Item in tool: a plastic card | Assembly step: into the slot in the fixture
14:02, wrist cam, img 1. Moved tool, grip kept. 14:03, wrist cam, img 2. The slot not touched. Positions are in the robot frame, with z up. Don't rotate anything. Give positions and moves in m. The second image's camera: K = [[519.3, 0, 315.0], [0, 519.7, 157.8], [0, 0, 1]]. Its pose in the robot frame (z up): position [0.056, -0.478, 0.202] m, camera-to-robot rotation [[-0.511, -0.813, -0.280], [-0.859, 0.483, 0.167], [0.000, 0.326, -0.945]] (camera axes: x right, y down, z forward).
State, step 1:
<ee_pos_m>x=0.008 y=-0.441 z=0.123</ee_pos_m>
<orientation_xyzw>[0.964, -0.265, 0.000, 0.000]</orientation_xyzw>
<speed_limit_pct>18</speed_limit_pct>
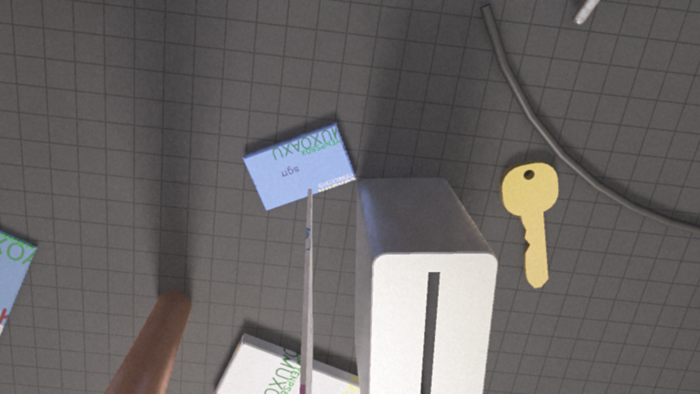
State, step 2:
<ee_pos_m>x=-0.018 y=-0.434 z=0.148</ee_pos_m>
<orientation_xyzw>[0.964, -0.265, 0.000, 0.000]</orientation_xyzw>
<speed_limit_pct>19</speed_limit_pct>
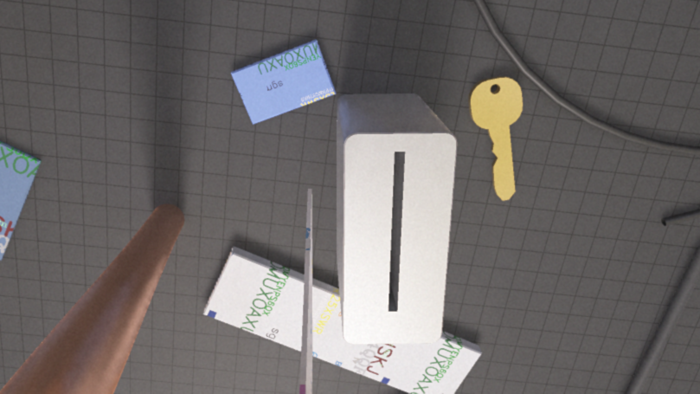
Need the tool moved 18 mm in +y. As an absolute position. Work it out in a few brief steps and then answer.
Now at x=-0.018 y=-0.434 z=0.148
Move by x=0.000 y=0.018 z=0.000
x: -0.018 + 0.000 = -0.018
y: -0.434 + 0.018 = -0.416
z: 0.148 + 0.000 = 0.148
Final answer: x=-0.018 y=-0.416 z=0.148

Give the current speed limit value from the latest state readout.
19%

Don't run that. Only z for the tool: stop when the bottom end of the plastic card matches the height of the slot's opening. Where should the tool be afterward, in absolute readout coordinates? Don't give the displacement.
x=-0.018 y=-0.434 z=0.116
